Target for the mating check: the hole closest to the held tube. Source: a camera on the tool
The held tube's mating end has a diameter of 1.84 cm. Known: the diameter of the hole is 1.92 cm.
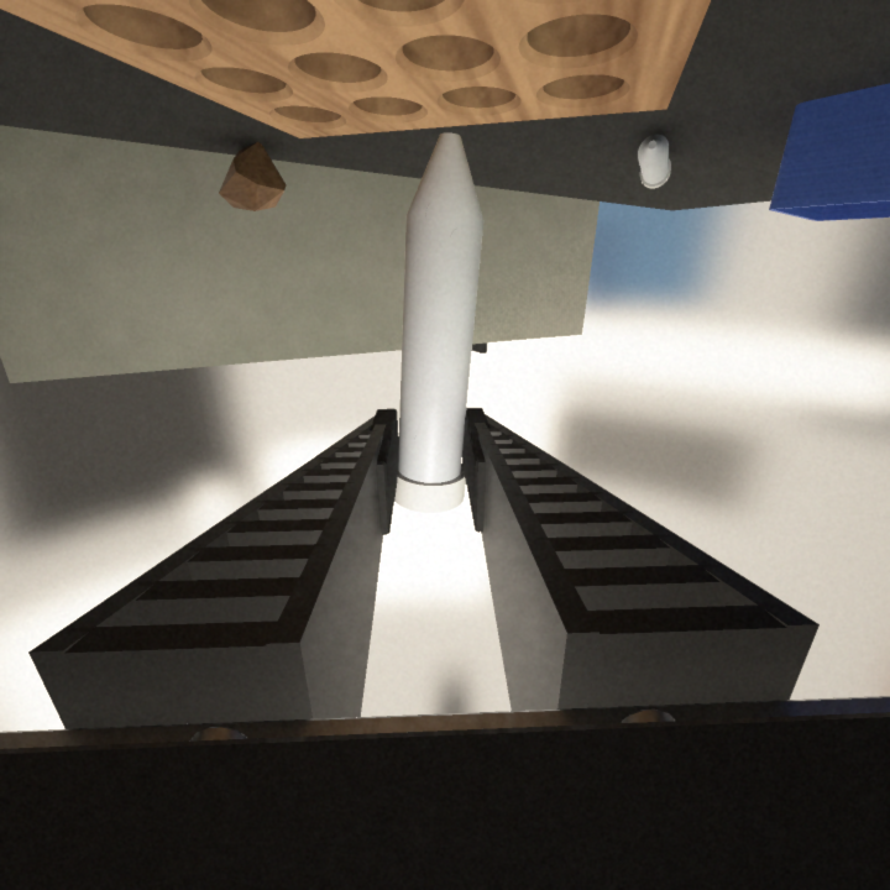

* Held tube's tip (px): (450, 135)
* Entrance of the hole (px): (447, 60)
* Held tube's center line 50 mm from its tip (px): (436, 358)
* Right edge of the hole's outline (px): (493, 61)
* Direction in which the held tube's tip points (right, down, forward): [0.07, -0.93, -0.37]
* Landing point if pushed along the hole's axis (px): (451, 61)
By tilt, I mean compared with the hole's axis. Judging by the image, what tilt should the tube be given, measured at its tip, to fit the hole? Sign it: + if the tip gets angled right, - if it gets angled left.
-3.0°
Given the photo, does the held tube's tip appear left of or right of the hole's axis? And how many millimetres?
Right, 0.8 mm
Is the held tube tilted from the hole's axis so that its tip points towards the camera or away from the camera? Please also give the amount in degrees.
0.0 deg
